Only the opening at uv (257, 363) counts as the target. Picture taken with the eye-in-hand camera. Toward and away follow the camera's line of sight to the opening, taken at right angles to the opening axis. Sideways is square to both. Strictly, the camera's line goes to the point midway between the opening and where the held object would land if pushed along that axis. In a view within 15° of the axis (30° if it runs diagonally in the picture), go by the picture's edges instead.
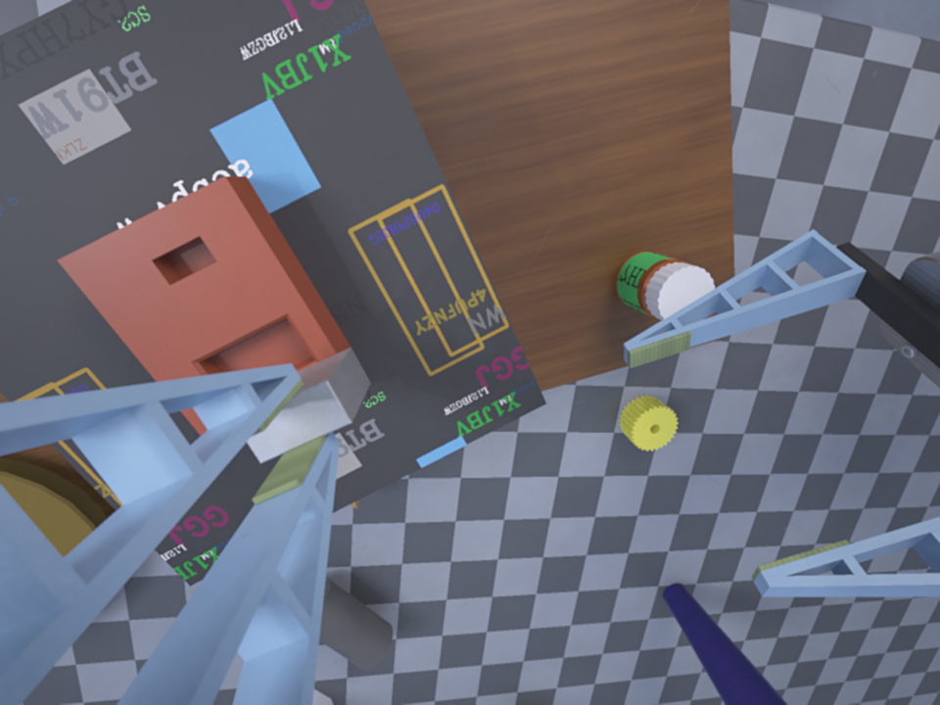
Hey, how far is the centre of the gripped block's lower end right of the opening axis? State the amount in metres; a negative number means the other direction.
0.0171
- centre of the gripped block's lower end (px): [323, 382]
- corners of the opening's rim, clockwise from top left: [197, 363], [286, 318], [314, 362], [229, 405]
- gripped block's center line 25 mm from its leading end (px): [293, 421]
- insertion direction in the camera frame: [-0.18, -0.33, 0.93]
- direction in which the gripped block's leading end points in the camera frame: [-0.04, -0.28, 0.96]
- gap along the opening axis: 0.0019 m
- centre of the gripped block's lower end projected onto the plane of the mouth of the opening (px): [324, 379]
